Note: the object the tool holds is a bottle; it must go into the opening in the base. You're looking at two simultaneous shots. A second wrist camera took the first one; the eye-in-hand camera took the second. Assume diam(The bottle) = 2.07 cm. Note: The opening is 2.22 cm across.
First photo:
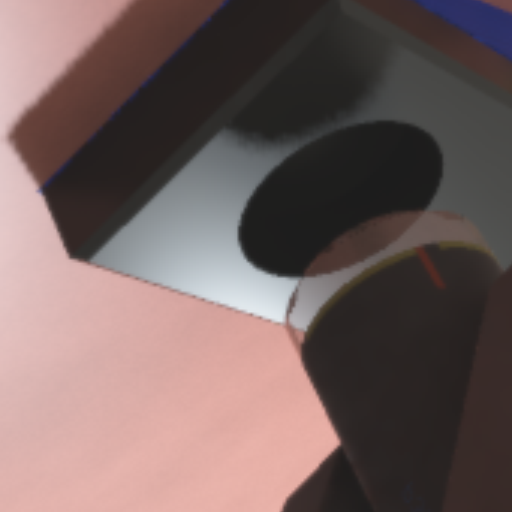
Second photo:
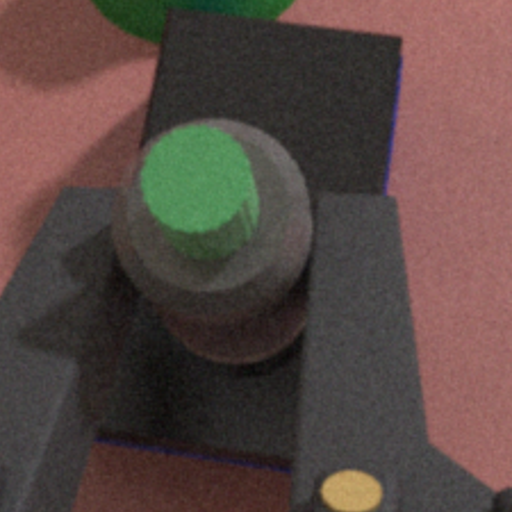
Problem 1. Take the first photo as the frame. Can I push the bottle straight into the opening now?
Yes. It's lined up and straight, so push it straight in.
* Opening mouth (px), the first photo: (343, 202)
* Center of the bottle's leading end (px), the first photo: (377, 270)
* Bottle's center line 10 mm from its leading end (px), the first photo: (421, 349)
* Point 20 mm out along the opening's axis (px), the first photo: (429, 353)
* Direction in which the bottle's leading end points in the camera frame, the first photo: [-0.47, -0.68, 0.57]
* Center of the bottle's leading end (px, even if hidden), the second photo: (238, 284)
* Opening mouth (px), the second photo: (242, 295)
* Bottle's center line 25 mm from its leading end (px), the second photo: (221, 241)
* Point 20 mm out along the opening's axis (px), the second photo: (229, 265)
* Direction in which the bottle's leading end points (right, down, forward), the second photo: [0.04, 0.40, 0.92]
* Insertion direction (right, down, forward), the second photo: [0.04, 0.40, 0.92]
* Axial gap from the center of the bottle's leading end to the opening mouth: 9 mm
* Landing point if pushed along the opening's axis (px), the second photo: (244, 297)
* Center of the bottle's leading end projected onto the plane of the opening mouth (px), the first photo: (339, 203)

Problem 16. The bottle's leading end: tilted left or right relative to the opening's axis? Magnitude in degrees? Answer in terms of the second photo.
0.3° left
